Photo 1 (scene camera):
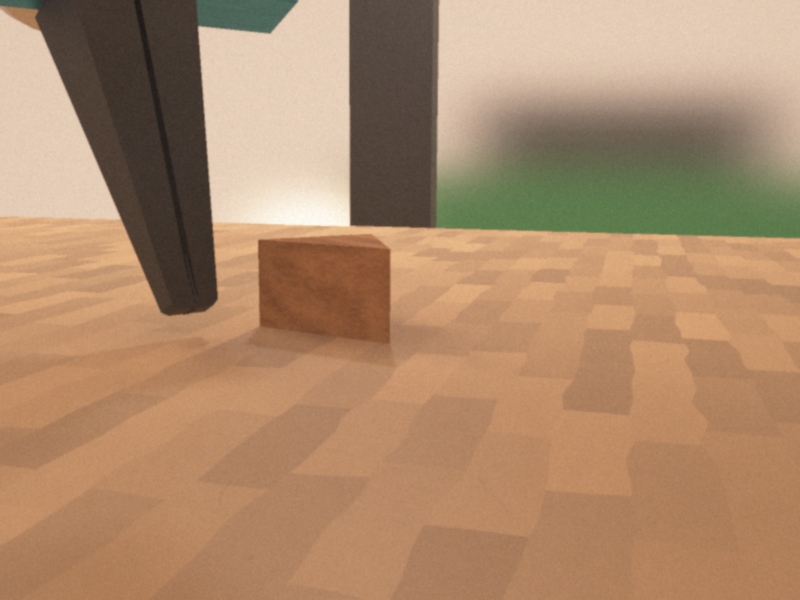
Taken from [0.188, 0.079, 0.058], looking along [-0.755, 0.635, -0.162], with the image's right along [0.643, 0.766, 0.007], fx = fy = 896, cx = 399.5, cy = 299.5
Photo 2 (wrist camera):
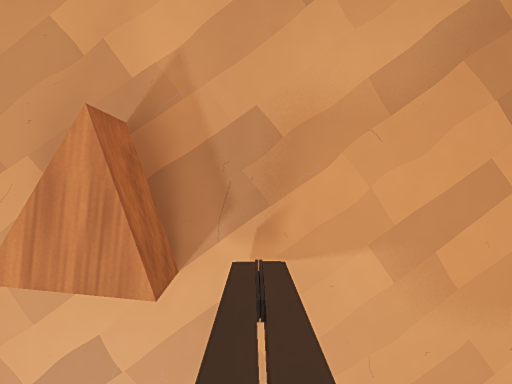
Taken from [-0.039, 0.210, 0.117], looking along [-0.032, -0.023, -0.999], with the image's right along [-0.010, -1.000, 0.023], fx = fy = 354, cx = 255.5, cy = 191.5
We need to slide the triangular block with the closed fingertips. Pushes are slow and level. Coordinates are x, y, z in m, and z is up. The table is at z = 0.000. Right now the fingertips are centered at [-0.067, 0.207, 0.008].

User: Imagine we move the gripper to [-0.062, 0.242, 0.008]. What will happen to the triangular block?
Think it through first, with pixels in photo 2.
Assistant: The push goes from [258, 269] to [143, 256].
In photo 2, it goes mostly left.
The center of mass is at [98, 223]. Projected to the push's height, it's at [106, 220].
The push's line passes below the center of mass.
Pushing left, below the center of mass, turns it clockwise.
Answer: It slides, and turns clockwise by about 30° (seen from above).
